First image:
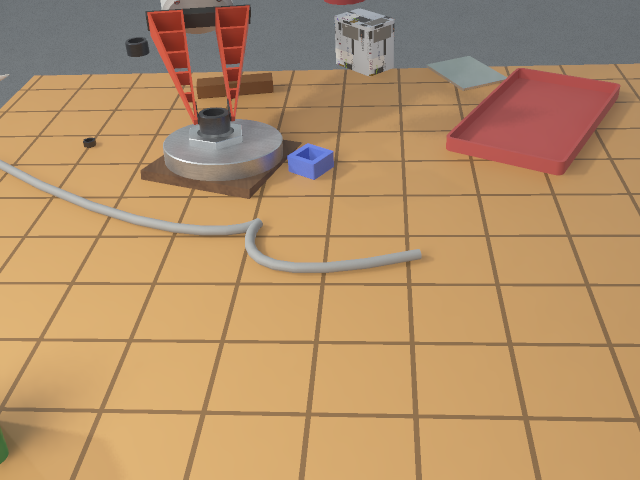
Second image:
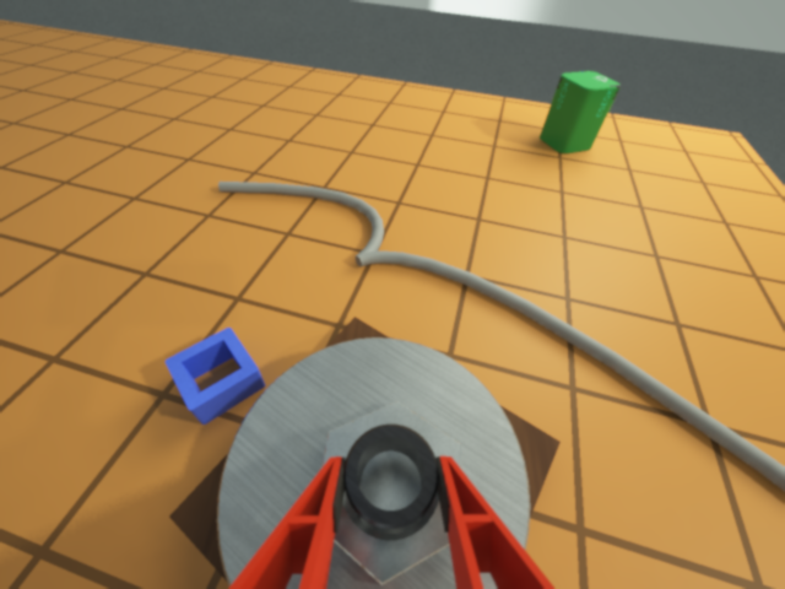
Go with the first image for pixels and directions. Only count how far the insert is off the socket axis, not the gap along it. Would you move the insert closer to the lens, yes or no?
Yes
